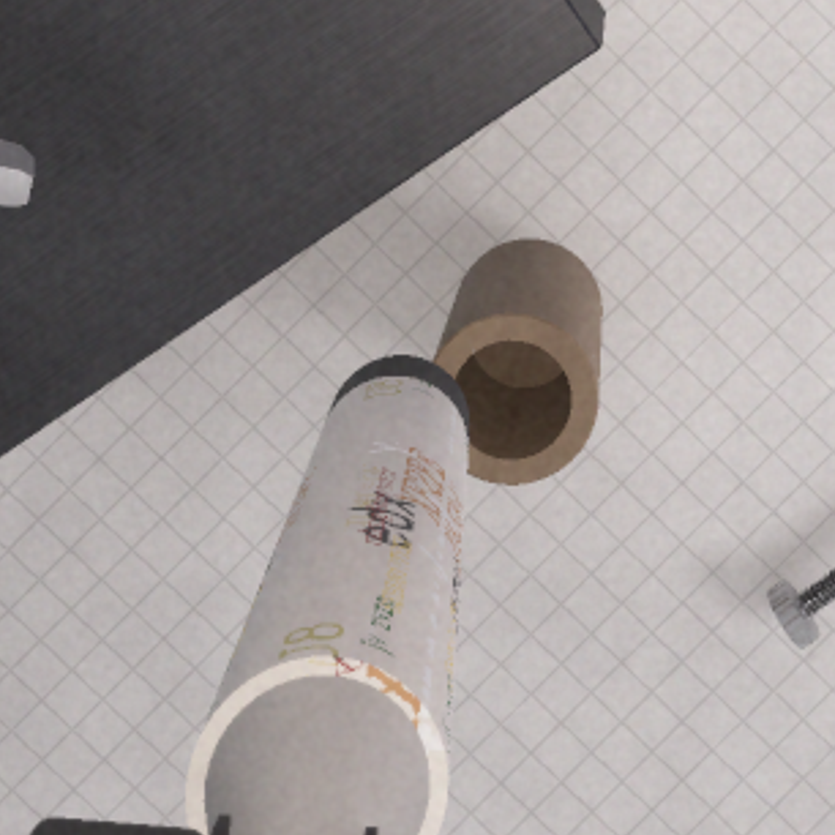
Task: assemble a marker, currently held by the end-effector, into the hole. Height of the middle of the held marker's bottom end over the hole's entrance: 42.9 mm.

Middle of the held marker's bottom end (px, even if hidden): (399, 424)
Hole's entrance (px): (511, 400)
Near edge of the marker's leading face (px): (416, 362)
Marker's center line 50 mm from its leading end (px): (370, 556)
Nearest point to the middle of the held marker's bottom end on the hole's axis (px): (488, 514)
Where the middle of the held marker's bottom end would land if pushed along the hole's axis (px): (437, 324)

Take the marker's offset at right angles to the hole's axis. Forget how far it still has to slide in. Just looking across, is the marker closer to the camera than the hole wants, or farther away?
closer

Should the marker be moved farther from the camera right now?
Yes

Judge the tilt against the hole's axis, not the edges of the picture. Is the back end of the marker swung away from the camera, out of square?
No

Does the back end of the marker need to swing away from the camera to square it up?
Yes

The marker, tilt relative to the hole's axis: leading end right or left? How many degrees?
Left, 3°

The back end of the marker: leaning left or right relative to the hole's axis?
Right

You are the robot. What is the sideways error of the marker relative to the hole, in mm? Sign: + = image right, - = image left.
-15 mm

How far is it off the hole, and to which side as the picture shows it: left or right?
15 mm to the left
